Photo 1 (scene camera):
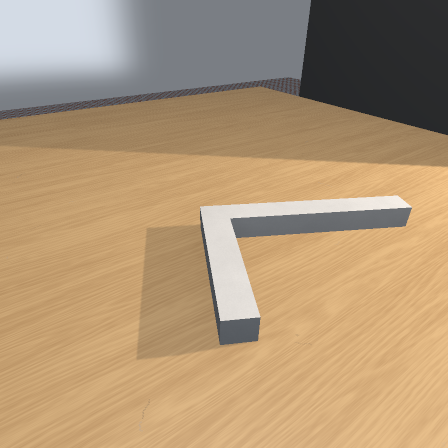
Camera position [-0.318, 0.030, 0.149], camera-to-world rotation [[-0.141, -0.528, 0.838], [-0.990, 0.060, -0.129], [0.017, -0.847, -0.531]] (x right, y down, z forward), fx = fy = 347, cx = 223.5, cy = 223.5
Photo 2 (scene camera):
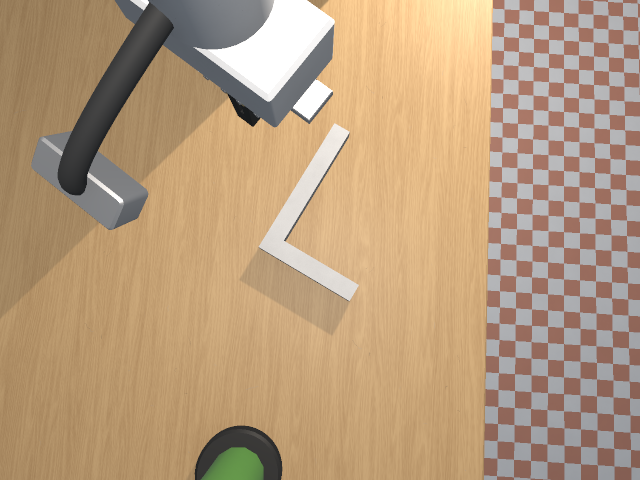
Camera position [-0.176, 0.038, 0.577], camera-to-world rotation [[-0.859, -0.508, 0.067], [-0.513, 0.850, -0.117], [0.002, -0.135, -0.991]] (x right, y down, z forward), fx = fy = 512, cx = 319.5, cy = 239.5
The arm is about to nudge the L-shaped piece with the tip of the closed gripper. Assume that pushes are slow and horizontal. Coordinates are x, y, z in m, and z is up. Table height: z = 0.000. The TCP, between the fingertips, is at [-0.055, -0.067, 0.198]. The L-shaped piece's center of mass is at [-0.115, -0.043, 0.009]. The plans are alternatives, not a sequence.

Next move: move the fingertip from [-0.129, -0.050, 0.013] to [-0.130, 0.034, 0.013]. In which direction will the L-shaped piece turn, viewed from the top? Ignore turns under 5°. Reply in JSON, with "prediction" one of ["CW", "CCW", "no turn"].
{"prediction": "CW"}

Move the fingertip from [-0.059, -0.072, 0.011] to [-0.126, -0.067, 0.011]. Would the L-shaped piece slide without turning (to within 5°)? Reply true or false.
false

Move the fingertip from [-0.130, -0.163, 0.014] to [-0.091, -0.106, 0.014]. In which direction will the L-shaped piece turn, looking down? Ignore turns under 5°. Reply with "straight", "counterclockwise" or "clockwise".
counterclockwise
